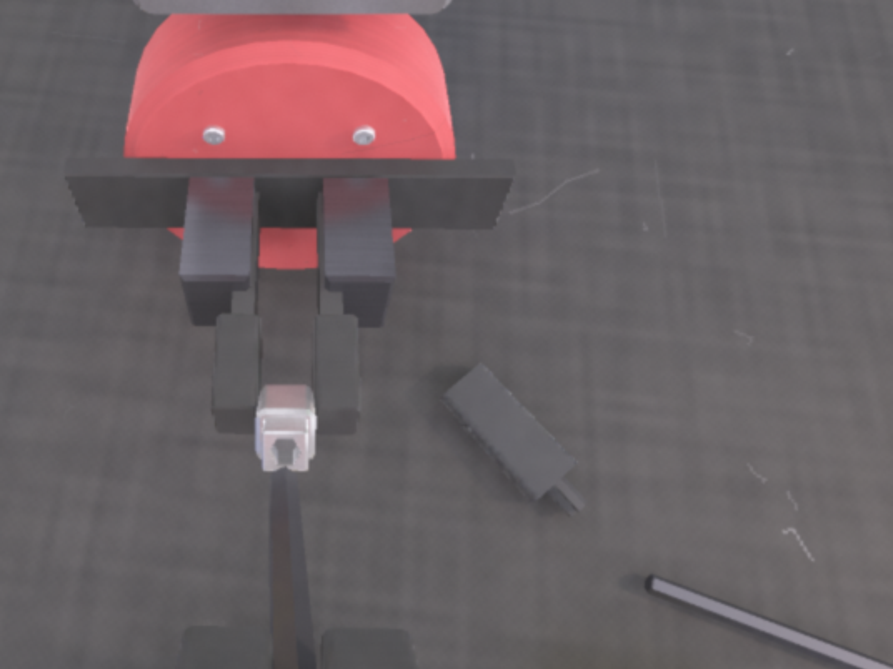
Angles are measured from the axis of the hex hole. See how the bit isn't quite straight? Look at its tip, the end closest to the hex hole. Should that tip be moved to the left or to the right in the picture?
Right

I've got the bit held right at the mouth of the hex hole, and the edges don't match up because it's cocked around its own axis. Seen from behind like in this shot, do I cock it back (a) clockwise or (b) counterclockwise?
a

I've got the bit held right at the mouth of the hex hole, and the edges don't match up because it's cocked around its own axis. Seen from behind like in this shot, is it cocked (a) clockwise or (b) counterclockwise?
b

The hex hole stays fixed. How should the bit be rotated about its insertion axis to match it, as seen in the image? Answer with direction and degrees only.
clockwise 22 degrees

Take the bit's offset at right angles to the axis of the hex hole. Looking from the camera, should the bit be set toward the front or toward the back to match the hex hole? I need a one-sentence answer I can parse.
It should be set toward the front.

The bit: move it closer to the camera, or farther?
Closer
